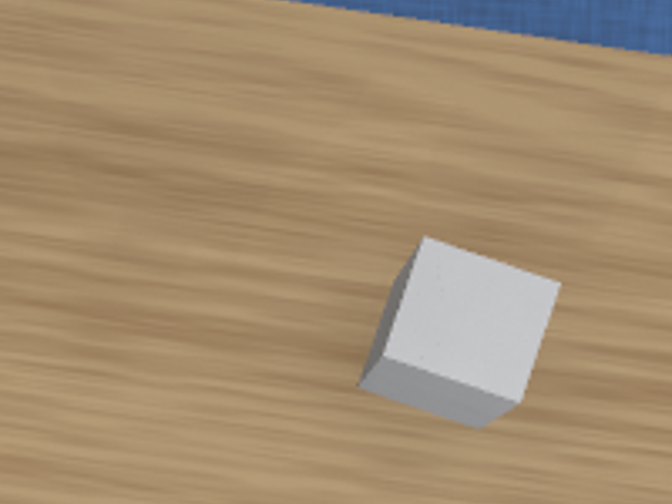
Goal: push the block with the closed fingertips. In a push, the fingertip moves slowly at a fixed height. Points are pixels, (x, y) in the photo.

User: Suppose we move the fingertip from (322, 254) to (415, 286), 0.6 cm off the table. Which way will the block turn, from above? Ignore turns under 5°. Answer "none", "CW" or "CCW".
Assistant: CW
